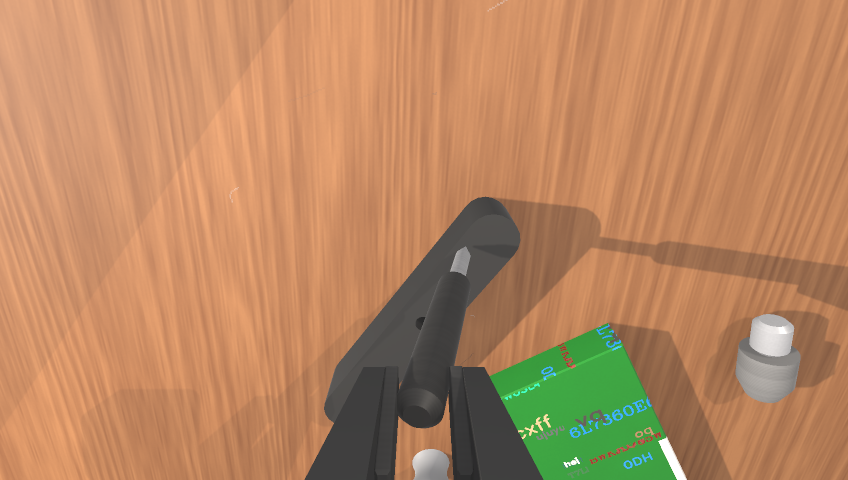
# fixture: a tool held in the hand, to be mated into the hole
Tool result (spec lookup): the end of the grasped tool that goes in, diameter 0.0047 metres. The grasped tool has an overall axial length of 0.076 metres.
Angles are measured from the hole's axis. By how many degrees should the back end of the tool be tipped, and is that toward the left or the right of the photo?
11°, toward the right.
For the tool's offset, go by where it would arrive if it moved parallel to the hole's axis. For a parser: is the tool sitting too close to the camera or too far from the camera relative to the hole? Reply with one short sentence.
It is too close to the camera.
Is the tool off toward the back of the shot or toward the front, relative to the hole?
Toward the front
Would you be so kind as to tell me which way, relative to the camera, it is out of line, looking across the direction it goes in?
Toward the camera
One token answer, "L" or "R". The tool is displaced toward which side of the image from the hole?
R
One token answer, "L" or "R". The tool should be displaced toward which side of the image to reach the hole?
L
